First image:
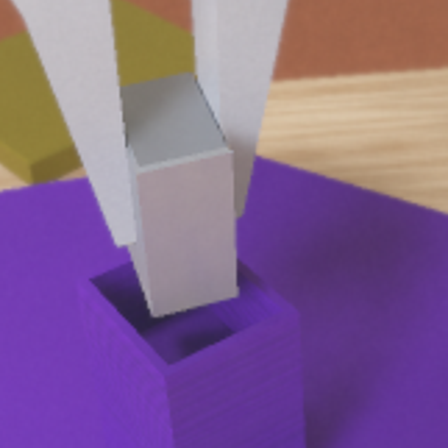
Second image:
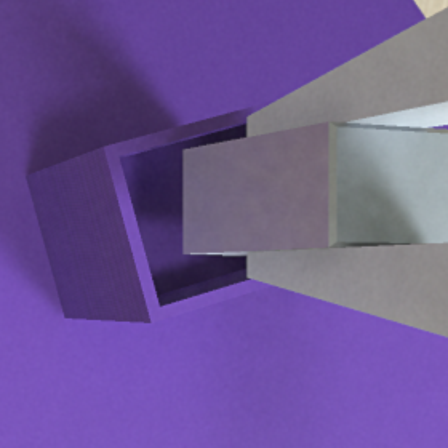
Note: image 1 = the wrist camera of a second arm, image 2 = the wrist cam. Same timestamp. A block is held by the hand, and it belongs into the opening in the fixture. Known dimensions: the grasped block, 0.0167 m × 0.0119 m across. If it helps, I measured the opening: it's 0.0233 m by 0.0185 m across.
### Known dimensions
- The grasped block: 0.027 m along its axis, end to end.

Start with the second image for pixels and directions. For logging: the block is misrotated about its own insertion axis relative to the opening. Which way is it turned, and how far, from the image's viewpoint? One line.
clockwise 16 degrees

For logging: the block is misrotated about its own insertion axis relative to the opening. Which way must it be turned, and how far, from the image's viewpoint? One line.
counterclockwise 16 degrees

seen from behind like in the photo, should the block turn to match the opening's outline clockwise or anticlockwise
anticlockwise

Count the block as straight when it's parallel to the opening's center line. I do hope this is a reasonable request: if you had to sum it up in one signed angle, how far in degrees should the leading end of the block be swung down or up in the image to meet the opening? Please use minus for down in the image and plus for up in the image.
-2°

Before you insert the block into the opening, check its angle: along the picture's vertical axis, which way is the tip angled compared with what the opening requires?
Up

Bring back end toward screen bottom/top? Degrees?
Toward screen top, 2°

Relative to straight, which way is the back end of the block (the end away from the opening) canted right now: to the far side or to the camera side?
Far side

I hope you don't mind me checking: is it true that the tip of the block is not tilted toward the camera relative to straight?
No

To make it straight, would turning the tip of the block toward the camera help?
No
